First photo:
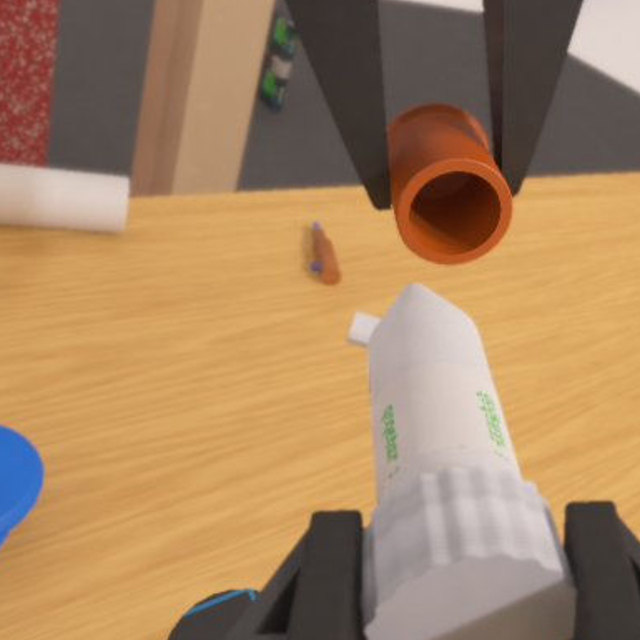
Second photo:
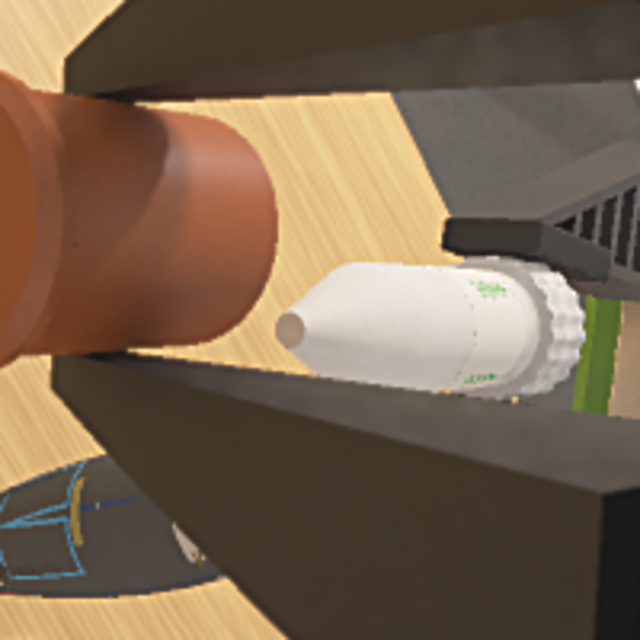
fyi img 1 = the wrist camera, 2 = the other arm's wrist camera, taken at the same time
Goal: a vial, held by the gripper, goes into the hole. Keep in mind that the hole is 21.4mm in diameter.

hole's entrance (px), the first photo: (455, 214)
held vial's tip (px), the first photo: (414, 293)
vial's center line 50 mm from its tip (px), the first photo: (449, 492)
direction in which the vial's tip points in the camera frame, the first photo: [-0.15, -0.44, 0.89]
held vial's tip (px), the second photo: (289, 330)
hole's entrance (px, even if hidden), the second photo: (184, 230)
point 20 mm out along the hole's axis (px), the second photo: (282, 234)
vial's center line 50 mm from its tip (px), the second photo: (462, 328)
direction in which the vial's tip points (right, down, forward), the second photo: [-0.70, -0.02, -0.71]
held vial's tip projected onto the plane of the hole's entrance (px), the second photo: (162, 337)
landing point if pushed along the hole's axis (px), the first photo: (399, 230)
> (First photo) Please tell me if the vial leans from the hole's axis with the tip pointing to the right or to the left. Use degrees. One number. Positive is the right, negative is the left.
1
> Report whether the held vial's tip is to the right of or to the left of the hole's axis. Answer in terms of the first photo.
left
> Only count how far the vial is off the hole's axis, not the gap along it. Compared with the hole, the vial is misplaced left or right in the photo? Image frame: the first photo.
Left
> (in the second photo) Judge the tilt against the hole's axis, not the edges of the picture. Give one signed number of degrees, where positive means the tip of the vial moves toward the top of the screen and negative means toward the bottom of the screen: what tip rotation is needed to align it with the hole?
-2
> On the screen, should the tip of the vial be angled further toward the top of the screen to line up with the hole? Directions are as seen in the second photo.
No
